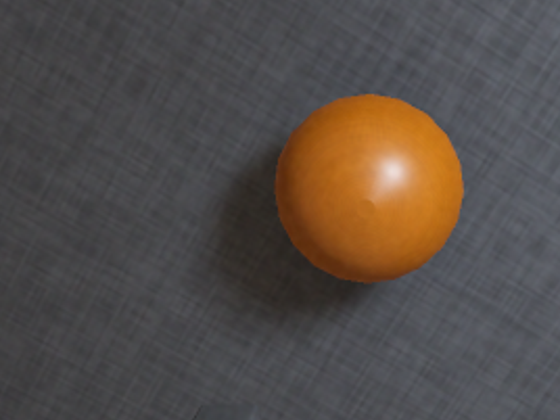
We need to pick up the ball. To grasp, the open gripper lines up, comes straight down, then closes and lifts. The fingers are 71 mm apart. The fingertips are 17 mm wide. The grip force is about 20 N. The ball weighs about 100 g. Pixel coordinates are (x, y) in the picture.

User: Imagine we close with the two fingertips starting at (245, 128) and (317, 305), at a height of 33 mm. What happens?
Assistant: It slips out as the fingers close.
